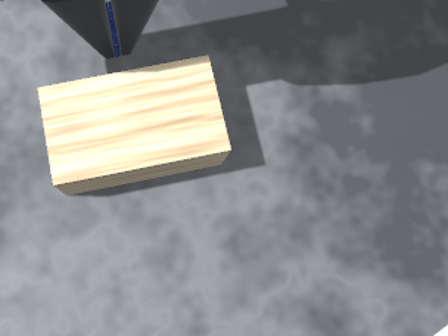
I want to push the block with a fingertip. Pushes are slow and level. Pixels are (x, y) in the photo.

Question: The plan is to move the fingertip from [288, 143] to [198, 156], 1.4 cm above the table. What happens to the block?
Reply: It slides, and turns clockwise by about 10° (seen from above).

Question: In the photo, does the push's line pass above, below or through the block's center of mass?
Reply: Below it

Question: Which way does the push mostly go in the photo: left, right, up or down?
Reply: left
